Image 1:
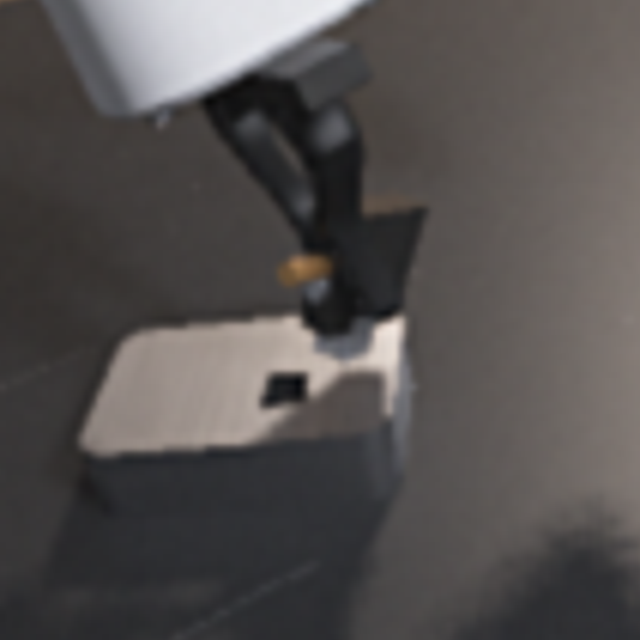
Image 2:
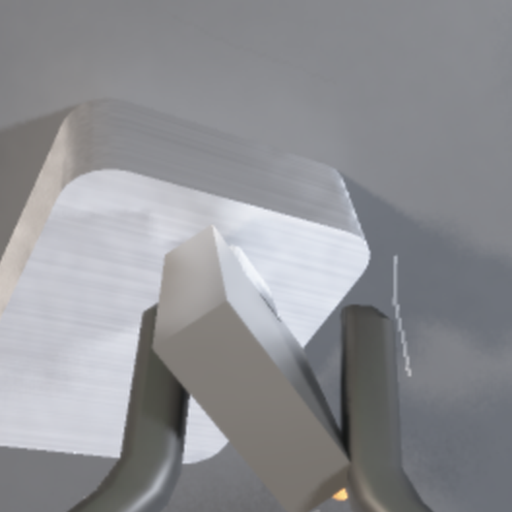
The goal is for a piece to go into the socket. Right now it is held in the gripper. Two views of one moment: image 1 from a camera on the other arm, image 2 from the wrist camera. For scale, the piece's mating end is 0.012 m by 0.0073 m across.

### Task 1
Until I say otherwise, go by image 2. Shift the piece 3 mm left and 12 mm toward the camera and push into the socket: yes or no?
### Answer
No. That move goes the wrong way. Tilt the piece's tail end 21.8° away from the camera, pivoting on its leading end. Roll it 33.2° counterclockwise, as seen from its tail end. Move the piece 3 mm left and 12 mm away from the camera. Then push it straight in.
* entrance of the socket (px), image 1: (285, 389)
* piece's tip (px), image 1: (343, 351)
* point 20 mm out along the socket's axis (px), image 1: (265, 296)
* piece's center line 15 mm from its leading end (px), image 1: (358, 277)
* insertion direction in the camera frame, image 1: [0.08, 0.91, 0.40]
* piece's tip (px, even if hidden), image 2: (231, 281)
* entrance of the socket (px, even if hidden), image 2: (213, 314)
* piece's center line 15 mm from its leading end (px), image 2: (244, 340)
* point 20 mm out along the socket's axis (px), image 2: (231, 437)
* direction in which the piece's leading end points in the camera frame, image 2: [-0.18, -0.29, 0.94]
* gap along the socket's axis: 5 mm
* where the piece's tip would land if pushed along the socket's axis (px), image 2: (226, 255)
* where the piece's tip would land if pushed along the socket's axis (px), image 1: (347, 373)
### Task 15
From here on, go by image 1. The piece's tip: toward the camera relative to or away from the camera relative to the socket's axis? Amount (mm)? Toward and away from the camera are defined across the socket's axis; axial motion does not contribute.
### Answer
away, 1 mm
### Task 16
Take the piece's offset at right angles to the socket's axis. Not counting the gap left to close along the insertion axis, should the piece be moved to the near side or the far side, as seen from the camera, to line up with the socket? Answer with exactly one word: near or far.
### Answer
near
